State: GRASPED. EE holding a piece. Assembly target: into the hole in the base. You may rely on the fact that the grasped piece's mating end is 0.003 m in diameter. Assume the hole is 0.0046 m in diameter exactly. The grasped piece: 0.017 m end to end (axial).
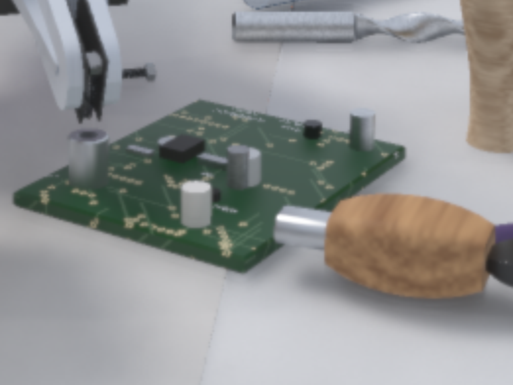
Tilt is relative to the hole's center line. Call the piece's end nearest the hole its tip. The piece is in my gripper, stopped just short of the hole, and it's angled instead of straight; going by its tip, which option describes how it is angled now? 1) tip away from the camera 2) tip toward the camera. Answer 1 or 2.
1
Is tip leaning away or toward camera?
away
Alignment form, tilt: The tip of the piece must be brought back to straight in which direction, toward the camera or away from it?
The tip must be brought back 24° toward the camera.
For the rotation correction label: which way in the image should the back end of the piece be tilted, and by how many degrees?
Left, 6°
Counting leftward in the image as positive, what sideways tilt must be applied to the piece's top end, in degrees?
6°
